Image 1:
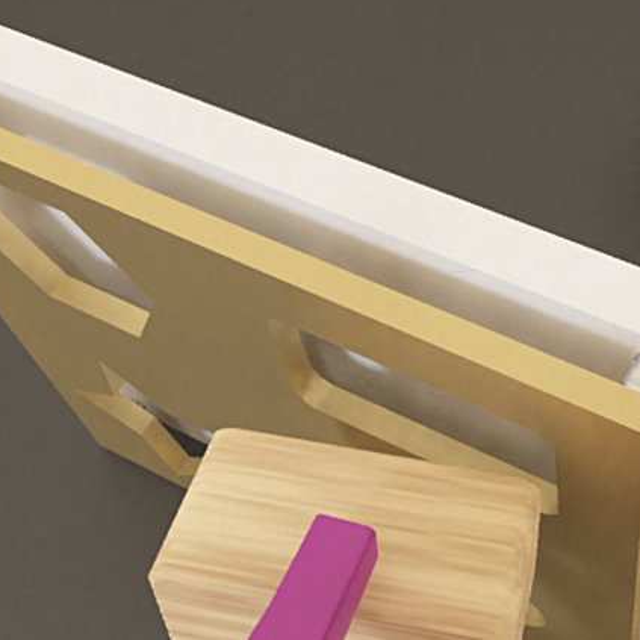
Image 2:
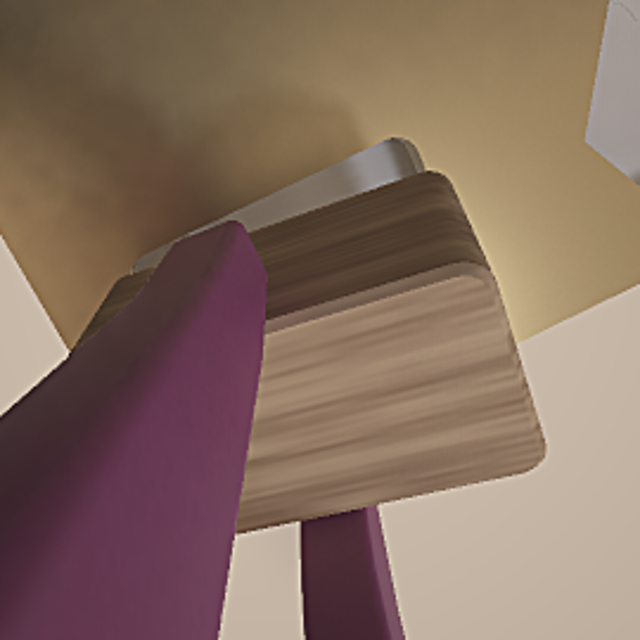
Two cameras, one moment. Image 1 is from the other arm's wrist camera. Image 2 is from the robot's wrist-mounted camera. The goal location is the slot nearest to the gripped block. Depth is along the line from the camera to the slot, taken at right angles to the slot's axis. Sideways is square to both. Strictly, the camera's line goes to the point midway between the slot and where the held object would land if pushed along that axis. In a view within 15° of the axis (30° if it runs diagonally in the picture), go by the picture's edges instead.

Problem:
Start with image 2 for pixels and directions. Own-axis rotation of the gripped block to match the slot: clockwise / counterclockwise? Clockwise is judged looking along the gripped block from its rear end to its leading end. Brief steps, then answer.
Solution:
Across its leading end, its midline runs from [156, 350] to [466, 254]
Matched to the slot, that would run from [158, 353] to [465, 250]
So it's rolled about 2° clockwise
So: counterclockwise

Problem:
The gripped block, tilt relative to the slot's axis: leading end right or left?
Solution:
right

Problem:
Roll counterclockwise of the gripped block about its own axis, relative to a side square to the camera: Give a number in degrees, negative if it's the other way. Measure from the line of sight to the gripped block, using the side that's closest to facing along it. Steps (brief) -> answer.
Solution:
Across its leading end, its midline runs from [156, 350] to [466, 254]
Square to the camera, that would run from [137, 288] to [468, 323]
So it's rolled about 27° counterclockwise
So: 27

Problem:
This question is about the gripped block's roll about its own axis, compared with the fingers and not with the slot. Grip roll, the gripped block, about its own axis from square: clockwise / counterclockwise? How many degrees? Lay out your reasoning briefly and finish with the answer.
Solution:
Across its leading end, its midline runs from [156, 350] to [466, 254]
Square in the fingers, that would run from [156, 350] to [466, 254]
So it's rolled about 0°
So: 0°

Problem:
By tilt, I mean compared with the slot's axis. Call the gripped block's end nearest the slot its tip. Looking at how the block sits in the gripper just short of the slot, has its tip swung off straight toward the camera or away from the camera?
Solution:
Its tip has swung 10° toward the camera.
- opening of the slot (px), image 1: [413, 418]
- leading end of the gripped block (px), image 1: [380, 501]
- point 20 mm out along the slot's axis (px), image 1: [352, 515]
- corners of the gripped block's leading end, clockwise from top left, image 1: [219, 425], [536, 480], [529, 571], [242, 520]
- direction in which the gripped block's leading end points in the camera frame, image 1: [0.17, -0.67, 0.72]
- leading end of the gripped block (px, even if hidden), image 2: [301, 305]
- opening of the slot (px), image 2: [303, 275]
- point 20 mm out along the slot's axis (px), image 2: [322, 306]
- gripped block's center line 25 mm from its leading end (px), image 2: [289, 419]
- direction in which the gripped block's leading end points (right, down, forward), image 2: [0.08, -0.46, 0.88]
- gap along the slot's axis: 15.7 mm
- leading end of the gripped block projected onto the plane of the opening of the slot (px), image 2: [289, 281]
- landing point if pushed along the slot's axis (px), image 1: [427, 425]

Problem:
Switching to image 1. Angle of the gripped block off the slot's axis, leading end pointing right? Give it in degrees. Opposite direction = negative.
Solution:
-12
